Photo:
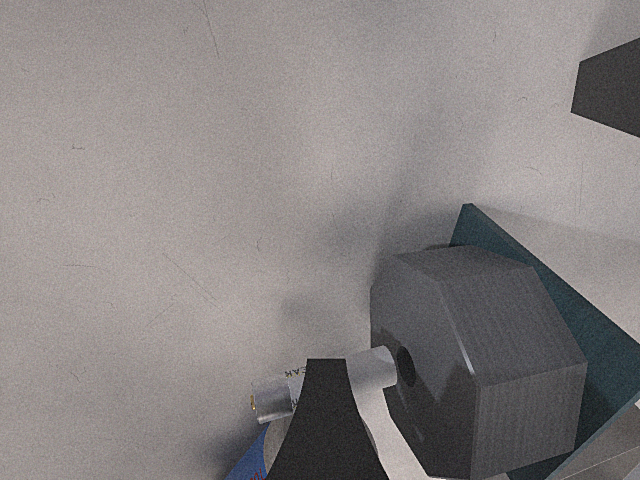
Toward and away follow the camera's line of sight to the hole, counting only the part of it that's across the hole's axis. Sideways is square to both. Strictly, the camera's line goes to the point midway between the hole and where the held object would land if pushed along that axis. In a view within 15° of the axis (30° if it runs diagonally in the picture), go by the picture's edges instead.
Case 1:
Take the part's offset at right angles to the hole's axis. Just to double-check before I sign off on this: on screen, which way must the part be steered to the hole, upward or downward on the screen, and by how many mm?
Downward, 2 mm
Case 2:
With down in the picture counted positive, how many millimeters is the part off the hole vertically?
-2 mm
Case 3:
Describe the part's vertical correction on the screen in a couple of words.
Move it down
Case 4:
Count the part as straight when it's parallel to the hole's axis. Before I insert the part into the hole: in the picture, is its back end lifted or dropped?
Dropped
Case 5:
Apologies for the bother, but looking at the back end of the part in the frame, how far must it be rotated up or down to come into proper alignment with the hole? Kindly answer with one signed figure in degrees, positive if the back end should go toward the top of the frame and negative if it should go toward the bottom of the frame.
+3°
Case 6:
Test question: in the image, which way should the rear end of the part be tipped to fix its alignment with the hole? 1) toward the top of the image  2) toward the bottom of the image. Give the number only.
1
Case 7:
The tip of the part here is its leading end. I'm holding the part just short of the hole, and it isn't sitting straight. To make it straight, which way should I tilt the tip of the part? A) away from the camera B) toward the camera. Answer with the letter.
A
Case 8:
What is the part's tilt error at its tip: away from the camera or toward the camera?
The tip is off by 2° toward the camera.
